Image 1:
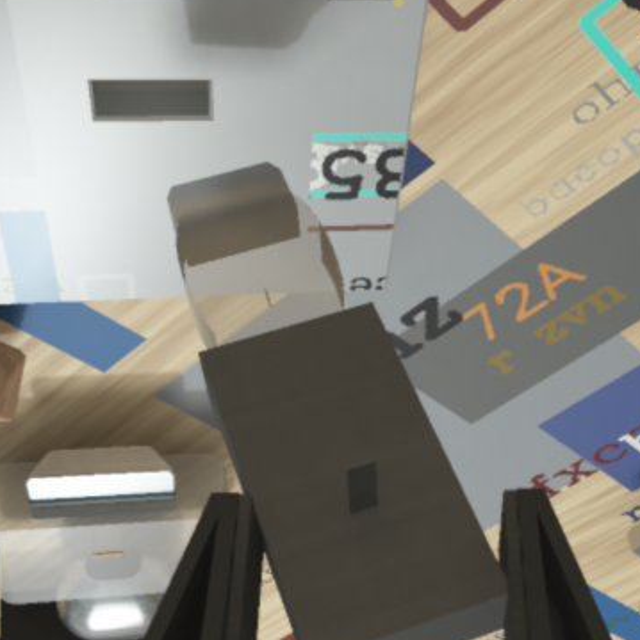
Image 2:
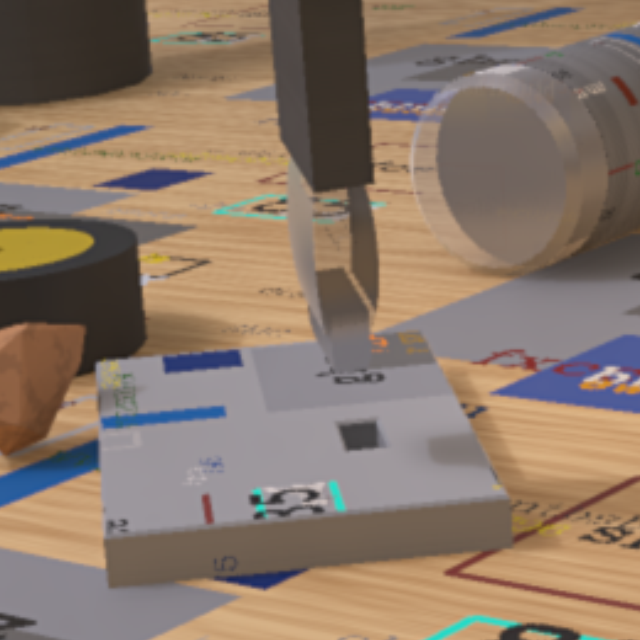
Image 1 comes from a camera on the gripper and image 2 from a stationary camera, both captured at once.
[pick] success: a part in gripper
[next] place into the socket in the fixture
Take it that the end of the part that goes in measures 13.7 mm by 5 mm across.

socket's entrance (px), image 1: (152, 100)
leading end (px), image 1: (221, 187)
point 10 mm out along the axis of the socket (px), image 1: (155, 153)
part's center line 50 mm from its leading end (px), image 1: (364, 529)
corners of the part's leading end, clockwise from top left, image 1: (171, 186), (266, 161), (270, 188), (177, 212)
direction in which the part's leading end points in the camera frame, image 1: [-0.35, -0.78, 0.52]
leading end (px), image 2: (341, 352)
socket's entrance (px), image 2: (362, 433)
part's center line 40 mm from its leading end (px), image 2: (318, 54)
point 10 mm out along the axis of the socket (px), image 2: (356, 360)
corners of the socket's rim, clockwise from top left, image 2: (337, 421), (376, 418), (387, 446), (347, 450)
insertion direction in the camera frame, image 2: [0.09, 0.95, 0.31]
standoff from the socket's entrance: 0.0132 m
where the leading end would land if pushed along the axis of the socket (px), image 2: (348, 451)
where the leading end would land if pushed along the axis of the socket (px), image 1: (214, 117)
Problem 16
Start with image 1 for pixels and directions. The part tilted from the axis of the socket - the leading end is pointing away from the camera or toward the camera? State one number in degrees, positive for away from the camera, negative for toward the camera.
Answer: -1
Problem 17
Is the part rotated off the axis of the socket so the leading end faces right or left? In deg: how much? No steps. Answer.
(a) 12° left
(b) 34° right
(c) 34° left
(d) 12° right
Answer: a
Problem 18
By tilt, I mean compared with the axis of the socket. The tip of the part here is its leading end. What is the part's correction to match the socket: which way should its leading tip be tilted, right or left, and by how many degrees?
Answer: Right, 12 degrees
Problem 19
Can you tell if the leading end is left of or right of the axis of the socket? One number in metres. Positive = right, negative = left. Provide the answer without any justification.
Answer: 0.0074
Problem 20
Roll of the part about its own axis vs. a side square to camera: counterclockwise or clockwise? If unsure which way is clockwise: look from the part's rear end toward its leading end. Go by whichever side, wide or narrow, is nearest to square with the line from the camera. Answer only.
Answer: clockwise
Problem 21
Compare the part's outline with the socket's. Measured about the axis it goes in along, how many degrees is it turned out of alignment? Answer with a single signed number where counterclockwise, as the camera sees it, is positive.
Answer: +7 degrees
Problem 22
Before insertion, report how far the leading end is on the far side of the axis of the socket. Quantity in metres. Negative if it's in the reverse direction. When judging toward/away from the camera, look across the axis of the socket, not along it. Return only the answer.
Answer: 0.0028
